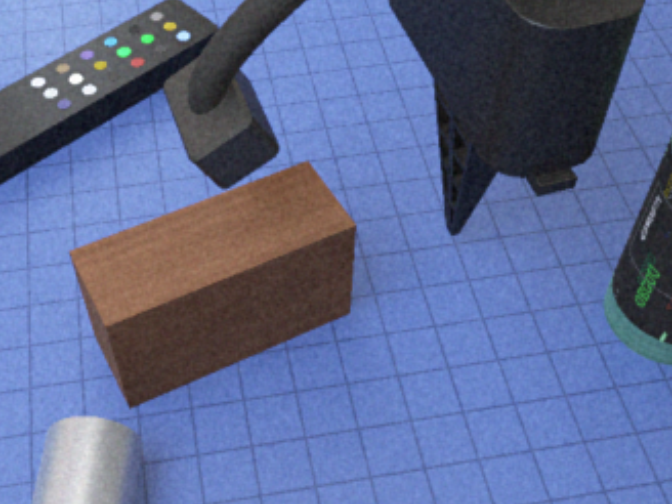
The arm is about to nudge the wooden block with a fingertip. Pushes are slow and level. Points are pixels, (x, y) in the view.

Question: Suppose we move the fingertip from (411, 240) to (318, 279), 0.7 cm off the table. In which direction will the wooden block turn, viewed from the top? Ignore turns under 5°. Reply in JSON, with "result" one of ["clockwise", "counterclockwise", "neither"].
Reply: {"result": "neither"}

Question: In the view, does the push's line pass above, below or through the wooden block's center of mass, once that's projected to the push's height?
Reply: Through it

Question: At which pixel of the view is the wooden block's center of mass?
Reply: (218, 284)

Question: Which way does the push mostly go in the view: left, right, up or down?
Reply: left
